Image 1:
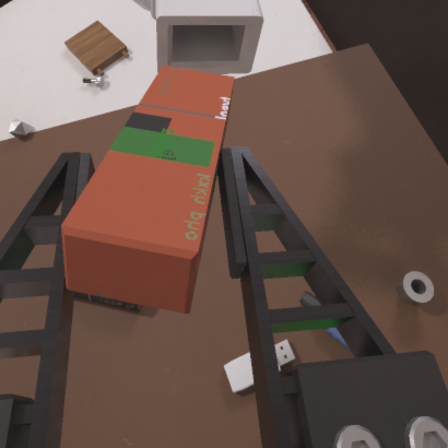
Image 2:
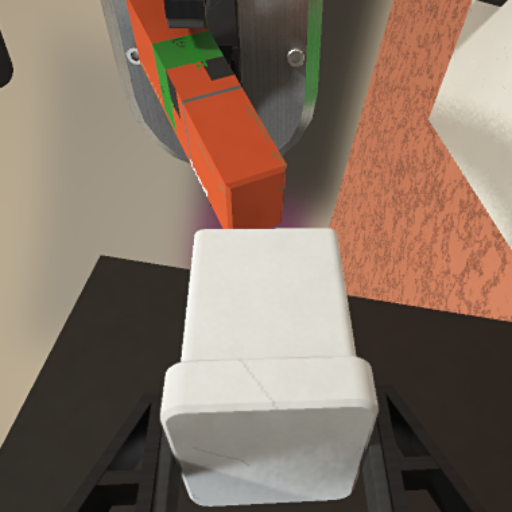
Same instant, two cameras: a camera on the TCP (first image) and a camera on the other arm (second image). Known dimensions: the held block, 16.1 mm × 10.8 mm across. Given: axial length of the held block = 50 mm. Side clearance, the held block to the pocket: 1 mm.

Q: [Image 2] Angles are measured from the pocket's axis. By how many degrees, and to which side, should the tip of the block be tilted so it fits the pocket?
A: 24° to the left
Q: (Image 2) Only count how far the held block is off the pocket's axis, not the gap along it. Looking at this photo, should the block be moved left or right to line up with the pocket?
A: It should be moved right.
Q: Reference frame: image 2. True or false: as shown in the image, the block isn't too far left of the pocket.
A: False
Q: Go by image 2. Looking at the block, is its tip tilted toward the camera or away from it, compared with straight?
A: away
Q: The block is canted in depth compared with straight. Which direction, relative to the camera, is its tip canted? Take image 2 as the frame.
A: Away from the camera
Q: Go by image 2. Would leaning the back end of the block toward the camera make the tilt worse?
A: Yes
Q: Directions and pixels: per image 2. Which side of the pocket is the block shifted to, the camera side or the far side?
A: The camera side, 4.1 mm.
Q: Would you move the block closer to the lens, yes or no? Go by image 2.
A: No
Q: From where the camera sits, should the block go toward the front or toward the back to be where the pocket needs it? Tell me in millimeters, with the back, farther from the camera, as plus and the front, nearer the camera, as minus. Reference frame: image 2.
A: +4.1 mm
